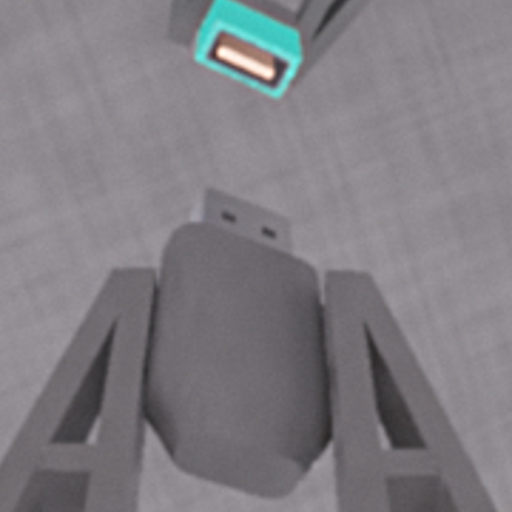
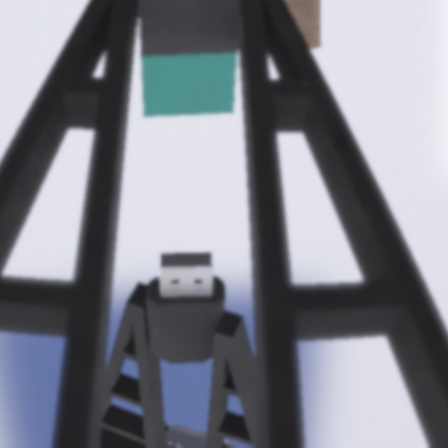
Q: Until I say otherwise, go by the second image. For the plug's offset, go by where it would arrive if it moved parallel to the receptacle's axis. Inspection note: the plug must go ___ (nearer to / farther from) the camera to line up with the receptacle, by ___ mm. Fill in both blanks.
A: Nearer to, 1.9 mm
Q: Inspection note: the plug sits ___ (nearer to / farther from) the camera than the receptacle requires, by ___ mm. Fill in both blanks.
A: Farther from, 1.9 mm
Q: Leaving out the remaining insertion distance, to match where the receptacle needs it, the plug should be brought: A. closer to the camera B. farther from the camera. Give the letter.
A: A
